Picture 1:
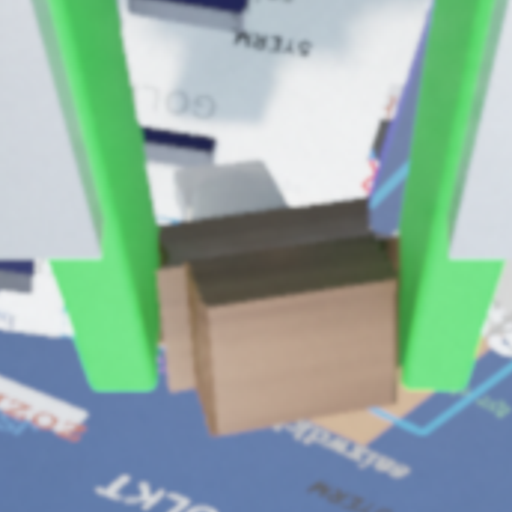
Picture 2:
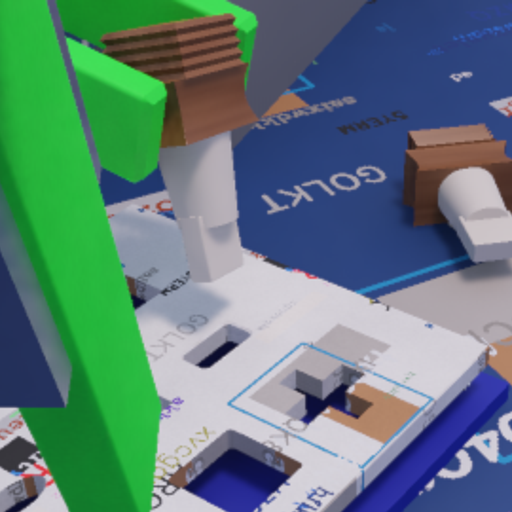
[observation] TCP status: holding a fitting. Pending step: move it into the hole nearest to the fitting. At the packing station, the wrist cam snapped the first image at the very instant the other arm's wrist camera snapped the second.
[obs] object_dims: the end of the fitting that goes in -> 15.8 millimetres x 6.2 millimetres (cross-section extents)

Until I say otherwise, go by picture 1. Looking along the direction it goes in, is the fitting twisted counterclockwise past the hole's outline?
Yes.

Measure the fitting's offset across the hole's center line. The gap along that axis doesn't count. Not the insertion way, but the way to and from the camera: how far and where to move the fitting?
5.4 mm farther from the camera

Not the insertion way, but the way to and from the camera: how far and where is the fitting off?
5.4 mm too close to the camera

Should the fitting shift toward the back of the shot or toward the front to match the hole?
Toward the back

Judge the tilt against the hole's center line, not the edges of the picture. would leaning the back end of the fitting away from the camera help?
yes

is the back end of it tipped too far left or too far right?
right

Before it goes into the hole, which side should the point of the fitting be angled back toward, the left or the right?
It should be angled back toward the right.

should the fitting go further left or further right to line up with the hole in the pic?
further left

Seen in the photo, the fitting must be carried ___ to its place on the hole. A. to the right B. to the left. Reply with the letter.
B
